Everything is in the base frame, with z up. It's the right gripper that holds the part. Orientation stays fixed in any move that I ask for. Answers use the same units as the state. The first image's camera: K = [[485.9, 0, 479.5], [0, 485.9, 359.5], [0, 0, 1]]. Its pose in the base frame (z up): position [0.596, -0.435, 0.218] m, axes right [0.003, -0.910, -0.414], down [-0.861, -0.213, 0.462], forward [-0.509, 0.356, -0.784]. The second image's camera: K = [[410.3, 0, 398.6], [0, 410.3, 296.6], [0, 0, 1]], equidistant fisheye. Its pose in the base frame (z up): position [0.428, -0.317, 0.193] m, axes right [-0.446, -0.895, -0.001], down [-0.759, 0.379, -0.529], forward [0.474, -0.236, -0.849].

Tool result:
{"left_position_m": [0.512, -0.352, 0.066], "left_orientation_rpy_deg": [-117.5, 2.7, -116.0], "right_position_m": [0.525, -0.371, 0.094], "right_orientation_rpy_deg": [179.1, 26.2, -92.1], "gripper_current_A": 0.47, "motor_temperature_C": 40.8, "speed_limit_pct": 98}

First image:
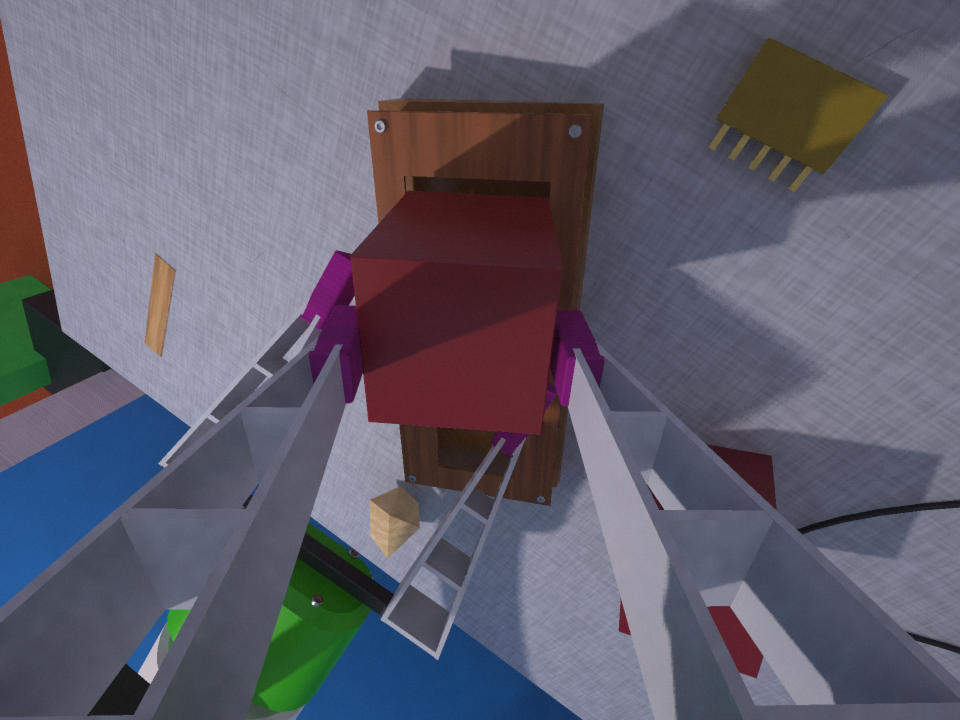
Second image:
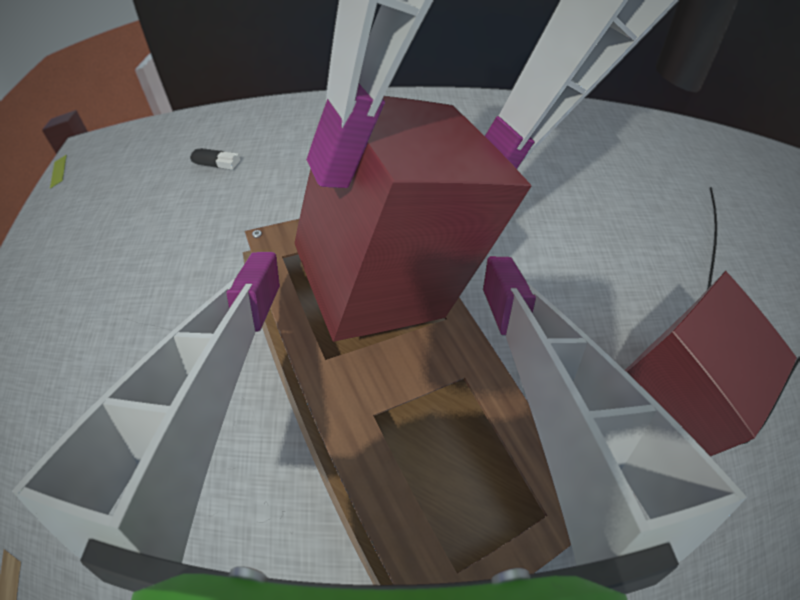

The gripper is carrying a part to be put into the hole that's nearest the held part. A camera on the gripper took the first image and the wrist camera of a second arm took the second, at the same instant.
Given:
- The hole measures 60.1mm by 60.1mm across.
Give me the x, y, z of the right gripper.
[0.525, -0.371, 0.094]
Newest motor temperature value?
40.8 C
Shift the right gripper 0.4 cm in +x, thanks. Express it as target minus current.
[0.004, 0.000, 0.000]
